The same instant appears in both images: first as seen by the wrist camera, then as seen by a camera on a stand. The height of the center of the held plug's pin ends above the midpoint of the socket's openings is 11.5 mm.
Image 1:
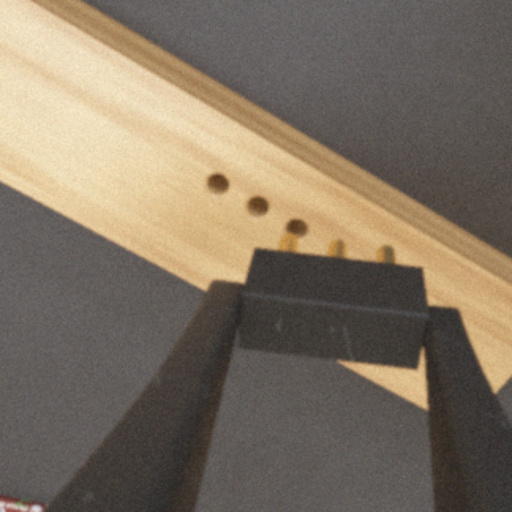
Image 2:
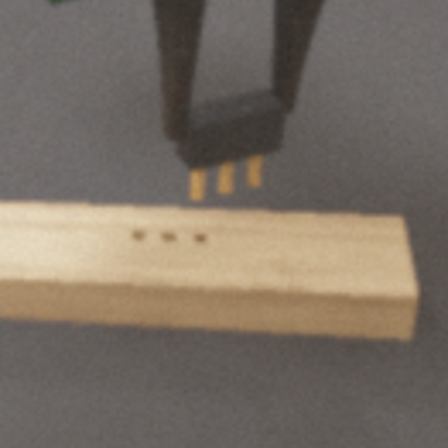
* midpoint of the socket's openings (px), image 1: (257, 208)
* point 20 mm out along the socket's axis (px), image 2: (174, 176)
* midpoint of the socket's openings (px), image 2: (169, 235)
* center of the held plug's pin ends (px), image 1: (337, 247)
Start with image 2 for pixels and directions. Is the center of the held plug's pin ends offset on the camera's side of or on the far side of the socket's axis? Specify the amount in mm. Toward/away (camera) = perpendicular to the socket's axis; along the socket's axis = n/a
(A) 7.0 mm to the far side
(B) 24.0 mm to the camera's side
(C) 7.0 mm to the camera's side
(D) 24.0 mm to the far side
A
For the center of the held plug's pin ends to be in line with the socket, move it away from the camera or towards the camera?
towards
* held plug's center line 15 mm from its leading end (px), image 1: (334, 291)
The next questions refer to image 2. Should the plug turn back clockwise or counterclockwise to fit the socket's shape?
clockwise
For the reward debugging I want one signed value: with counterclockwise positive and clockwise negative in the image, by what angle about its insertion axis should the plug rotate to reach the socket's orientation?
-25°
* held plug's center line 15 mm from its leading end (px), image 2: (228, 144)
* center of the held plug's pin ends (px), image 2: (224, 189)
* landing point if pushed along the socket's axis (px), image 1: (339, 219)
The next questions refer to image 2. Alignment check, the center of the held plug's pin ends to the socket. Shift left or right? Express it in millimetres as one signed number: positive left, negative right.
12.8
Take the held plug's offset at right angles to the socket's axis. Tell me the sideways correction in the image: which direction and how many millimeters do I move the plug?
Left, 12.8 mm
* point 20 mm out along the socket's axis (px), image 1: (242, 258)
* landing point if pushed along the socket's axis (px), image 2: (221, 224)
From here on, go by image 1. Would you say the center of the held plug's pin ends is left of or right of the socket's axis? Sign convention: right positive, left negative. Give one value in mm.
14.6
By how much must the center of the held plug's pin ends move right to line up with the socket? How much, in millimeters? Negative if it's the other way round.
-14.6
